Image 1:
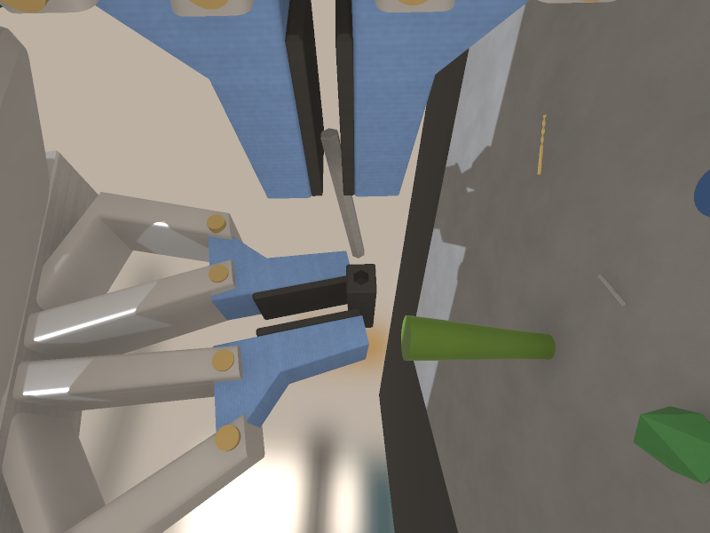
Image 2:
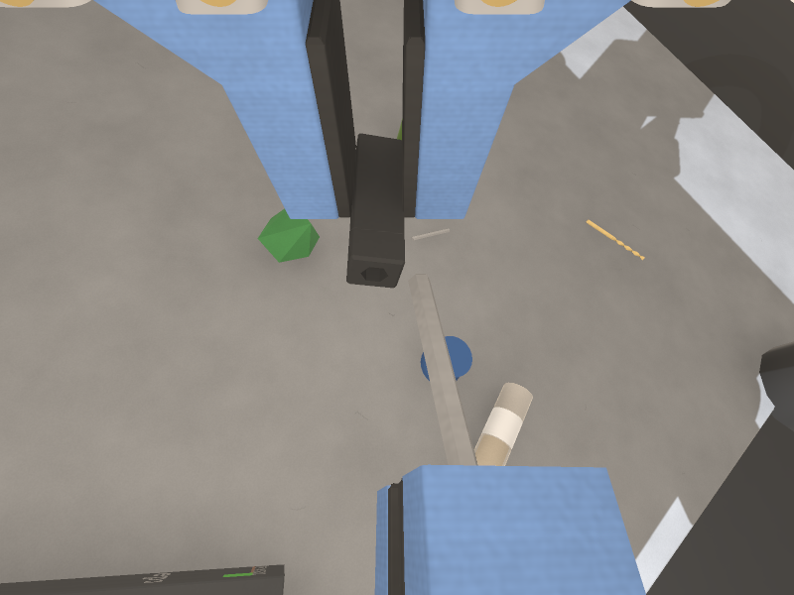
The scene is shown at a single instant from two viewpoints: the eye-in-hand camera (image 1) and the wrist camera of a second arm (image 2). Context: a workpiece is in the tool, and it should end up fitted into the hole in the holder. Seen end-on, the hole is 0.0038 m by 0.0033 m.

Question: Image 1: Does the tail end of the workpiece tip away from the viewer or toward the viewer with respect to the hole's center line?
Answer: Away

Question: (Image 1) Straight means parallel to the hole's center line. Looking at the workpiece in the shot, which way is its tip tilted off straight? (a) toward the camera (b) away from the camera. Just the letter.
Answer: a

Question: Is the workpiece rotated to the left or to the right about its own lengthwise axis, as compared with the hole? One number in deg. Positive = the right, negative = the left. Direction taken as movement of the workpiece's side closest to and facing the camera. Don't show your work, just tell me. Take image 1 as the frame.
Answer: 0

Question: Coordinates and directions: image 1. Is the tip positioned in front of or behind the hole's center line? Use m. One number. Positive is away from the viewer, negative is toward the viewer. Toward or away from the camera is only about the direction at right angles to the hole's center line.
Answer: 0.0059
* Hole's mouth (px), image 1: (361, 277)
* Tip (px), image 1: (358, 253)
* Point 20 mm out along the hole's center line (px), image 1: (361, 225)
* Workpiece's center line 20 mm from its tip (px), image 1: (342, 188)
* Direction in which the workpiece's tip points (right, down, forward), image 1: [0.15, 0.56, 0.81]
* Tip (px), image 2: (418, 279)
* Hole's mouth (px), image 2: (374, 274)
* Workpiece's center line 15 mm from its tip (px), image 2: (443, 380)
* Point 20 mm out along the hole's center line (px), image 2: (370, 428)
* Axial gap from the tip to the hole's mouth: 0.0003 m
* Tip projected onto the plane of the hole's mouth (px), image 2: (418, 277)
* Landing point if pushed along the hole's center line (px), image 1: (358, 254)
